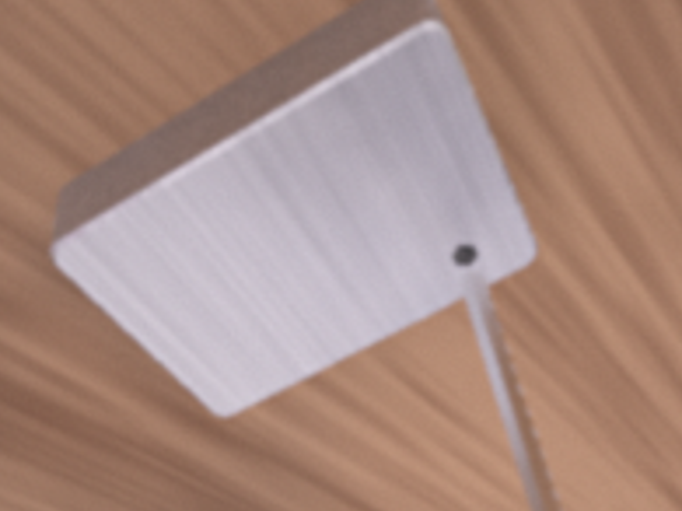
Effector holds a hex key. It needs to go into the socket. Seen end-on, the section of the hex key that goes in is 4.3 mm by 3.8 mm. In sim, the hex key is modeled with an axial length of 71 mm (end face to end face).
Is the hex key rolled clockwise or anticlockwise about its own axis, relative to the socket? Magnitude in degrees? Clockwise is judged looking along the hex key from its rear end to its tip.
Hard to tell from this view: somewhere between 25° clockwise and 12° anticlockwise. I'd look again from closer, or from another side.
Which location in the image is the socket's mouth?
(464, 255)
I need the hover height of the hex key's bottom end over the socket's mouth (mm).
6.9 mm
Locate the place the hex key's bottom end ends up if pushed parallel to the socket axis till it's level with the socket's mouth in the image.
(464, 255)
